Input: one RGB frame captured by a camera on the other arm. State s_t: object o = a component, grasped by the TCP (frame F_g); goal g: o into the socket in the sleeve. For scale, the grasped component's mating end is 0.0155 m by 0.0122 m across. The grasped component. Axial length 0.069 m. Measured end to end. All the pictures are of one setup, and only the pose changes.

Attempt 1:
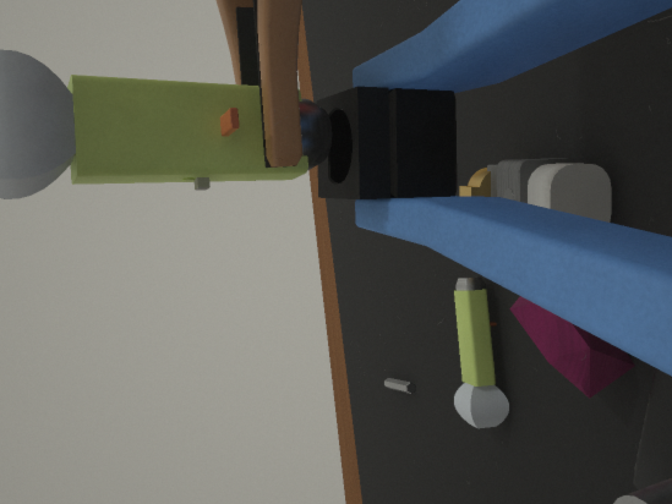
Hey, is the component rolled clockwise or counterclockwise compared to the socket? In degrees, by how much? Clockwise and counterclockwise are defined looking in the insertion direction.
counterclockwise, 10°

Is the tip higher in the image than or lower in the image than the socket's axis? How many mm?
higher, 2.3 mm

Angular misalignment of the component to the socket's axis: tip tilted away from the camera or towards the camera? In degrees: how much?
away, 6°

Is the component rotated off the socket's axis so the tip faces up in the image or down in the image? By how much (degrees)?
0°

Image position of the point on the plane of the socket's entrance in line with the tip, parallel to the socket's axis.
(327, 135)

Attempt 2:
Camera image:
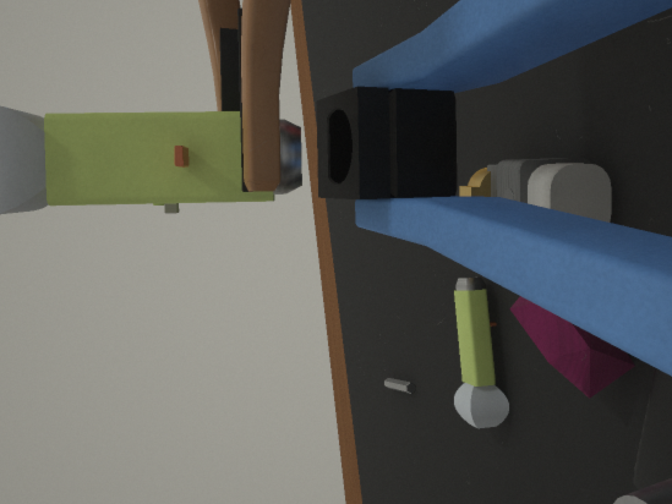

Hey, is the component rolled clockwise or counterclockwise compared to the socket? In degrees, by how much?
0°

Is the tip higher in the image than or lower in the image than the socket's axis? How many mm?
lower, 2.1 mm

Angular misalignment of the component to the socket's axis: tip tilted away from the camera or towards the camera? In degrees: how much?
towards, 20°

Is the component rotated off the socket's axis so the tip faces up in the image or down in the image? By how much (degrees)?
up, 1°

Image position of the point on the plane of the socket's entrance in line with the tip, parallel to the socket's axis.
(336, 156)

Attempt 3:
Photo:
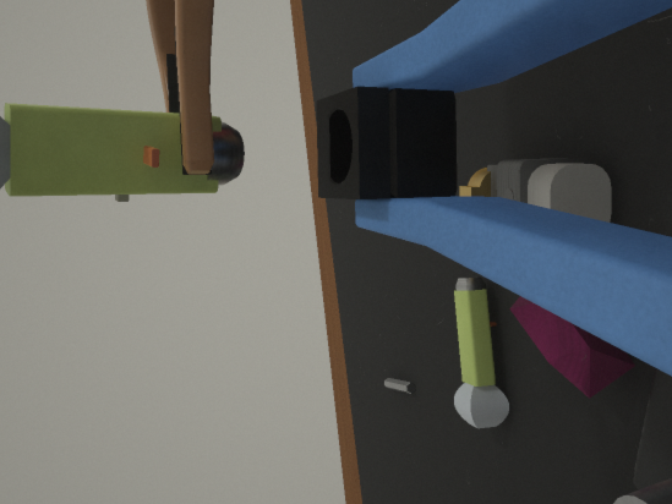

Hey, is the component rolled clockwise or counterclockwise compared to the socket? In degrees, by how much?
clockwise, 10°

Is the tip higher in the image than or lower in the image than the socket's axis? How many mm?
lower, 1.8 mm

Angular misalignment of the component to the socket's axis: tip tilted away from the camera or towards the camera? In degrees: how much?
away, 11°

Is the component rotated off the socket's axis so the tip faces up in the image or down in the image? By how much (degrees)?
down, 1°

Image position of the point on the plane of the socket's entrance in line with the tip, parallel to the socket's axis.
(290, 154)

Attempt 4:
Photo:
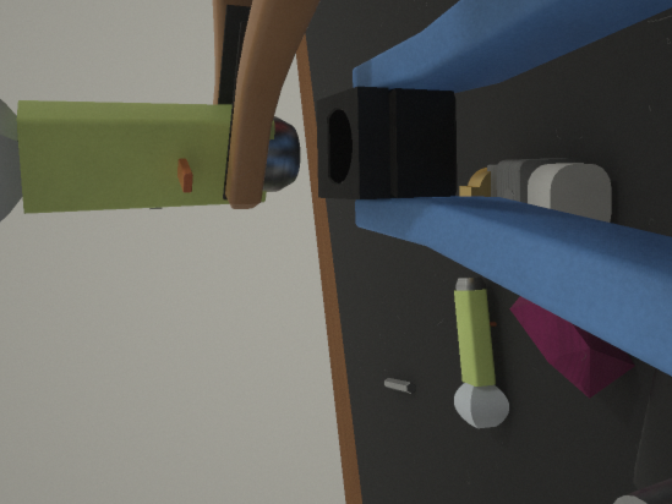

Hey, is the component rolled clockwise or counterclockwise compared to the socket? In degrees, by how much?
clockwise, 29°

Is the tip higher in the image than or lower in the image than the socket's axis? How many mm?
lower, 1.6 mm

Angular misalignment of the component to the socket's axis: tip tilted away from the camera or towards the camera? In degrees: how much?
away, 1°

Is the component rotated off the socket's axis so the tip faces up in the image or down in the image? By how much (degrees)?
up, 1°

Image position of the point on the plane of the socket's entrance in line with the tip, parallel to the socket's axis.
(334, 154)

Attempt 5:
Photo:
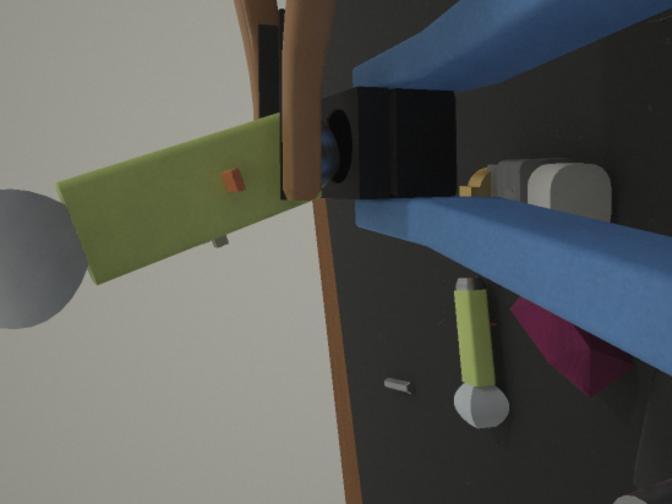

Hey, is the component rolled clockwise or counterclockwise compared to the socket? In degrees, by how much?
counterclockwise, 2°

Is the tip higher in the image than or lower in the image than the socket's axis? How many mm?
0.0 mm

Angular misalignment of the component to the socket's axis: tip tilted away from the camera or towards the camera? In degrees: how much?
away, 6°

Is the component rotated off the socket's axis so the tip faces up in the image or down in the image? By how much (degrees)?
up, 18°

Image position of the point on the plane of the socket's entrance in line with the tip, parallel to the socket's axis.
(342, 146)

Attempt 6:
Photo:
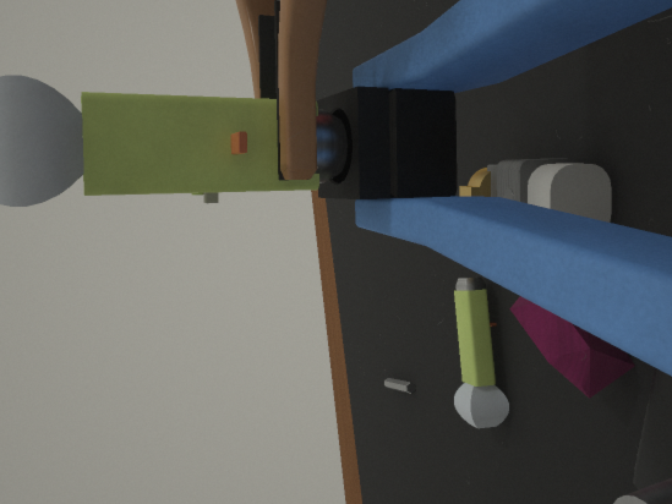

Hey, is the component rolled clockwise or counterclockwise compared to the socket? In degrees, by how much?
0°

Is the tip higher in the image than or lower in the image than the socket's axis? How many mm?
0.0 mm

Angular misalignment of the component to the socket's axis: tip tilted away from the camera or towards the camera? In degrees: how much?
0°

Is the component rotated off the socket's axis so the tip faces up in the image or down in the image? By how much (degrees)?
0°

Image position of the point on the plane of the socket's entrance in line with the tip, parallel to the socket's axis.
(336, 146)

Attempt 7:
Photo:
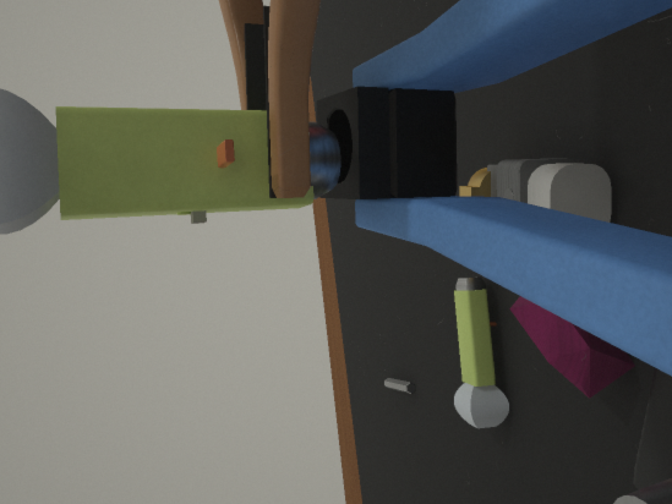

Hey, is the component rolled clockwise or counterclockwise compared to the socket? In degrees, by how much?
counterclockwise, 8°

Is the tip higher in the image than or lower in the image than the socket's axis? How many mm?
lower, 2.9 mm

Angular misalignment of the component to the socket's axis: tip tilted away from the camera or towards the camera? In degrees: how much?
away, 1°

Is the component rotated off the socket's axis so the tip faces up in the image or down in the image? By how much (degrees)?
up, 1°

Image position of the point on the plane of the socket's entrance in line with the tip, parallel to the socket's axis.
(347, 160)

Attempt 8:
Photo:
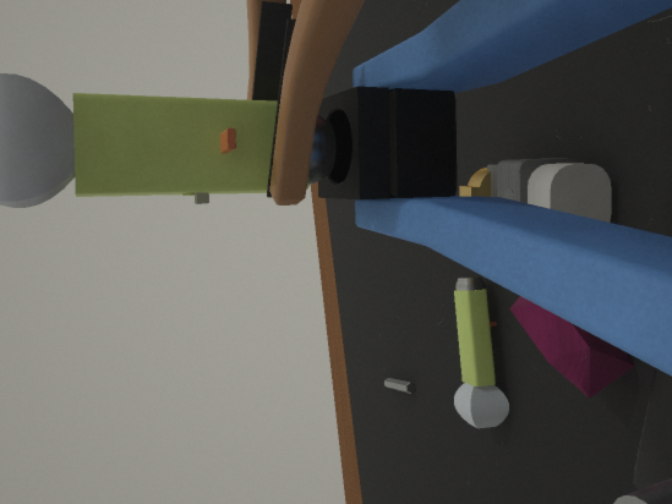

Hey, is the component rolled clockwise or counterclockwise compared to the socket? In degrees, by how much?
counterclockwise, 5°

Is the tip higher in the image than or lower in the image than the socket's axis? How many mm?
lower, 0.4 mm

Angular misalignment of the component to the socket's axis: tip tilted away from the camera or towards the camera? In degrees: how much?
0°

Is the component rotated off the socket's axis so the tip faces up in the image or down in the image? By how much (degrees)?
0°

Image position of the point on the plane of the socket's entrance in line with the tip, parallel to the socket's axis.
(331, 148)
